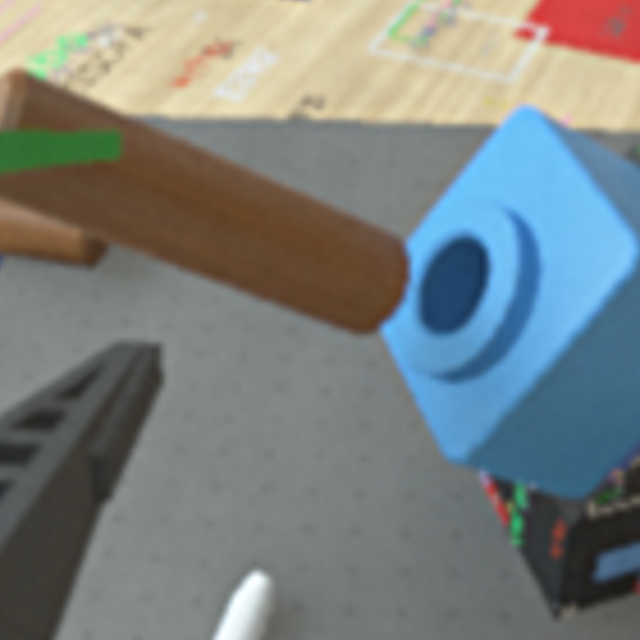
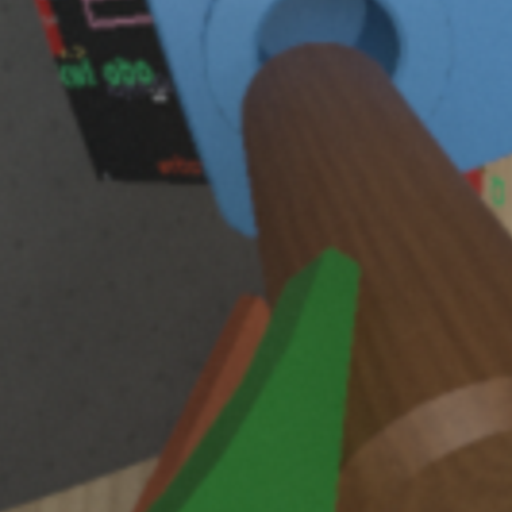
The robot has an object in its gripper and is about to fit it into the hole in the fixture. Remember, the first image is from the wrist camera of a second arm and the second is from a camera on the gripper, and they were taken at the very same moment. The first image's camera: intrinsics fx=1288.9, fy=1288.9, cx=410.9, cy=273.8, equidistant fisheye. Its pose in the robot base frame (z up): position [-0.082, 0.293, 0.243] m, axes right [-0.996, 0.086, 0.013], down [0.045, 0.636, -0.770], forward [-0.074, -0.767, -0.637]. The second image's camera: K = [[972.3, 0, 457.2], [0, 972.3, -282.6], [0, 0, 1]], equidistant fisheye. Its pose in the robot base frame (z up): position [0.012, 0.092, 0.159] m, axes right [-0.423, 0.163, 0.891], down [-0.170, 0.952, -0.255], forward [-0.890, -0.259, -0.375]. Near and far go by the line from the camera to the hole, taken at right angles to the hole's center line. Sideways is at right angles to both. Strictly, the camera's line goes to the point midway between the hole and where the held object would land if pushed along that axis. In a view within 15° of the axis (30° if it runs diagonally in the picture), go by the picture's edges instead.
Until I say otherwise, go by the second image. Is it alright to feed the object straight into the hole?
No. Move the object 5 mm to the right and 3 mm toward the viewer. Then push it straight in.
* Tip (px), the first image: (381, 287)
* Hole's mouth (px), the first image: (449, 283)
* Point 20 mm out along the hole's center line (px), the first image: (372, 250)
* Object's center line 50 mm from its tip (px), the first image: (158, 195)
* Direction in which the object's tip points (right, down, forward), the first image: [0.74, 0.31, 0.60]
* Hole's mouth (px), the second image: (330, 53)
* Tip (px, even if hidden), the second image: (318, 113)
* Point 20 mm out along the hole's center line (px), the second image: (351, 90)
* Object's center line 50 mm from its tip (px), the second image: (393, 285)
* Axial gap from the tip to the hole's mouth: 15 mm
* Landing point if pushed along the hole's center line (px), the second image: (306, 83)
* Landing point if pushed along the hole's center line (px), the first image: (440, 311)
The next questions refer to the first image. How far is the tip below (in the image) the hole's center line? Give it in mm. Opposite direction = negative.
+6
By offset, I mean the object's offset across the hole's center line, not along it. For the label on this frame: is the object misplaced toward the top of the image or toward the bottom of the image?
Bottom
